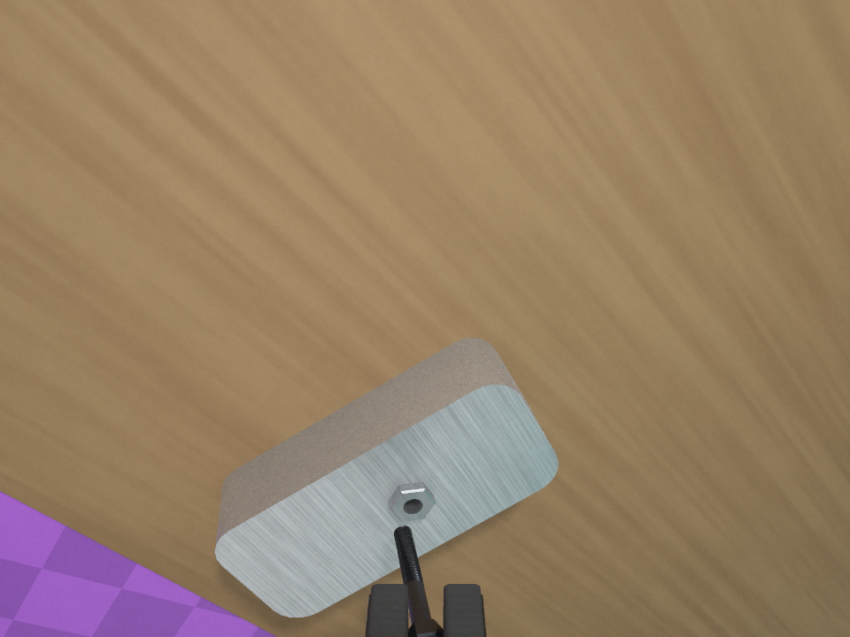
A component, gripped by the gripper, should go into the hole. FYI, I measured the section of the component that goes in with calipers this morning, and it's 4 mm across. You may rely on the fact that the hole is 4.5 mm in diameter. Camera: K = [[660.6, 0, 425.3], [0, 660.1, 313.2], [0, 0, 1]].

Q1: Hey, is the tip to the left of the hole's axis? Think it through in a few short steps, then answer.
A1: Tip at (402, 531), hole at (413, 506)
Gap along the axis ≈ 6.6 mm
Pushed straight in, it lands at (397, 509)
Its miss has a component of 15.4 px to the left
Scale that way ≈ 4.46 px/mm
Offset = 15.4 / 4.46 = 3.5 mm
Answer: Yes
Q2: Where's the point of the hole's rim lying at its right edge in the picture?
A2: (422, 504)
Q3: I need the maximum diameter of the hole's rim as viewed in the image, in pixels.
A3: 20 px
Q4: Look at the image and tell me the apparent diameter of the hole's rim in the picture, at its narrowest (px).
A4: 14 px
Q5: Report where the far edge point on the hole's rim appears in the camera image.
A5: (414, 513)
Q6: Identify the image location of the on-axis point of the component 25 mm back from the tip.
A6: (424, 633)
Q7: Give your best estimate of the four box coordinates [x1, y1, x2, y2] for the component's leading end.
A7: [393, 524, 411, 538]
